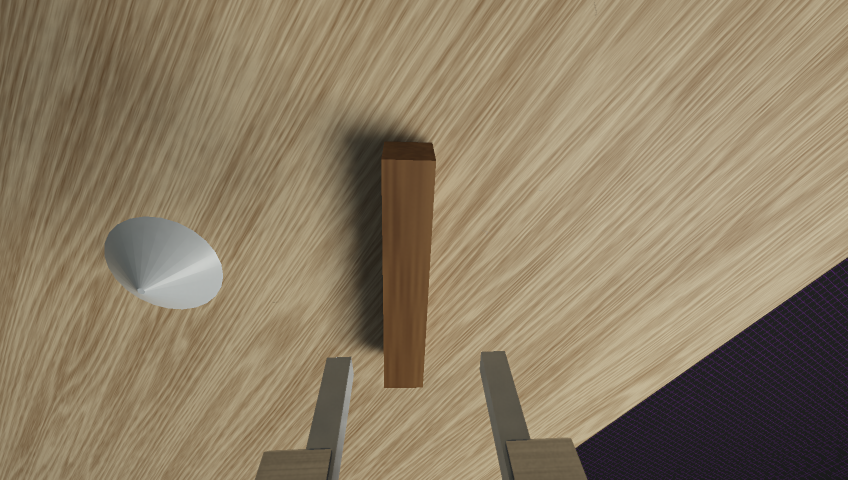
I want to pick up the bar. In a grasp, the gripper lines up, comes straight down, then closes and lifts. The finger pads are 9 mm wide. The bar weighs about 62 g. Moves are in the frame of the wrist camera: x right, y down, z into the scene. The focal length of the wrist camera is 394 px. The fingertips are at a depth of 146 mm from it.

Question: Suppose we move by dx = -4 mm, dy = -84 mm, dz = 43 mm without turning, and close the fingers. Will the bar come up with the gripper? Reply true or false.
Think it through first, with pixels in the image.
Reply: Open fingertips: (360, 160) and (459, 158)
Their height above the table: 16 mm
Way in: clear.
The fingers overlap it by 13 mm from their tips.
Width at the pads: 24 mm
Once gripped, the pads press on it head-on.
Weight: about 62 g
Center of mass: (405, 278), 72 mm horizontally from the middle of where it's gripped
The pads can hold that.
Answer: true
